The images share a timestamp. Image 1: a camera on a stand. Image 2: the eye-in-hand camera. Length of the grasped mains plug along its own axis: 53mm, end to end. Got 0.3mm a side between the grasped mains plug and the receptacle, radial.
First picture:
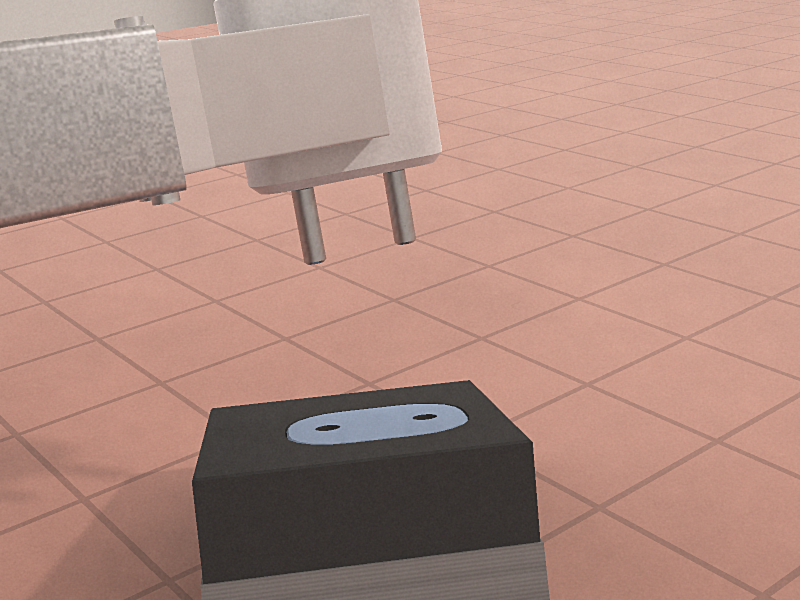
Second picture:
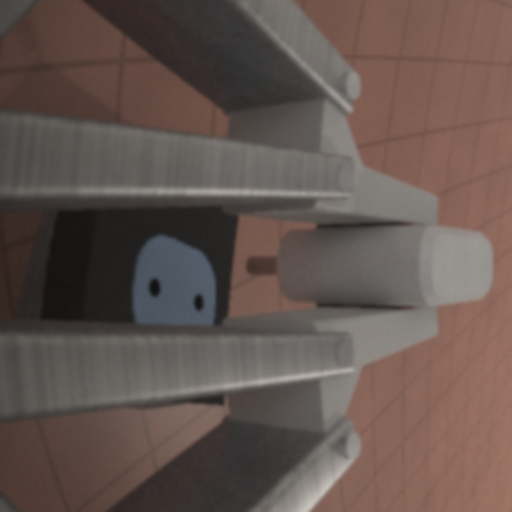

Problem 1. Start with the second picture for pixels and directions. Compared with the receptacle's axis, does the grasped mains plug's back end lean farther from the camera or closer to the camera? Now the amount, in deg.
Closer, 6 deg

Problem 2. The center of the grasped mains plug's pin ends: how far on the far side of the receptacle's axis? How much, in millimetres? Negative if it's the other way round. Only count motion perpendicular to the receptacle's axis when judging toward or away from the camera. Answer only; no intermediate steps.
2

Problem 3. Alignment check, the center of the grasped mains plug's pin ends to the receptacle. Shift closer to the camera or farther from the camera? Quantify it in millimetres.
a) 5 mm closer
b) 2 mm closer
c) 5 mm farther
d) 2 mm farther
b

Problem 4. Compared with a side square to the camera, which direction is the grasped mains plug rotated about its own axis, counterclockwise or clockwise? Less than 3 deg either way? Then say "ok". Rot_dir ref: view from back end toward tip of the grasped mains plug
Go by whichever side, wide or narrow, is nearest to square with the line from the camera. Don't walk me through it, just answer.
ok

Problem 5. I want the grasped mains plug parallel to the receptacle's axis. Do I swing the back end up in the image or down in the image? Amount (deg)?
Up, 2 deg

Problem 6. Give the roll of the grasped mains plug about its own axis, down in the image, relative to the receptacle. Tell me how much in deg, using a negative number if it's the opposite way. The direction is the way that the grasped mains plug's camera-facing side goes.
14

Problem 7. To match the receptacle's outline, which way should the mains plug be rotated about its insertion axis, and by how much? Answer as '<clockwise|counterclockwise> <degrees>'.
clockwise 14
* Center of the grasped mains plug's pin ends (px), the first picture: (361, 252)
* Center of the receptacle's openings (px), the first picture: (376, 422)
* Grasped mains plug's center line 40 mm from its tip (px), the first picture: (325, 47)
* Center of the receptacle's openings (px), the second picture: (177, 295)
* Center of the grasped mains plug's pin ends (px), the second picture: (274, 265)
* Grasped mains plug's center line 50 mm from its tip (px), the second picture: (453, 265)
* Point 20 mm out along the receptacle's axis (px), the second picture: (232, 293)
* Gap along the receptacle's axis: 33 mm
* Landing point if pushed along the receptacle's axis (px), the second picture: (181, 270)
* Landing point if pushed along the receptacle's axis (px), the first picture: (376, 415)
